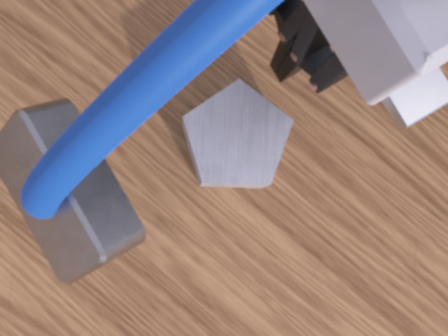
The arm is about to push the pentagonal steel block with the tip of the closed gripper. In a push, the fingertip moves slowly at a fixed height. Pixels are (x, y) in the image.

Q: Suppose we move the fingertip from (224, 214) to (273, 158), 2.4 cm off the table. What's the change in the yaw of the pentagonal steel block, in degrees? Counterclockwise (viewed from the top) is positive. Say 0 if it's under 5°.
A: 36
